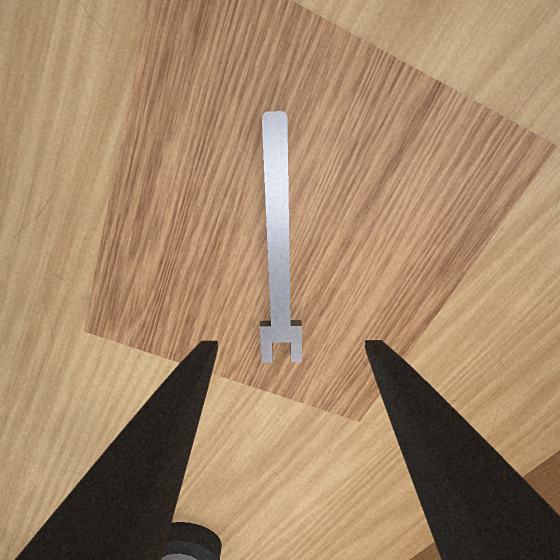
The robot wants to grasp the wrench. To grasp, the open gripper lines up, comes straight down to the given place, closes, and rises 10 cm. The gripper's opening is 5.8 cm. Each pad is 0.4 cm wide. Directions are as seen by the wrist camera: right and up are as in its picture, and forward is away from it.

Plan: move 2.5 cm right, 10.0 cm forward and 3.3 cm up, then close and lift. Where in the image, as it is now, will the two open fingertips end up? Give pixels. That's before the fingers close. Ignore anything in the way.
(280, 269) and (359, 268)

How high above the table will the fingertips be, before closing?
0.4 cm

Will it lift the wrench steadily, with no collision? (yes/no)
no
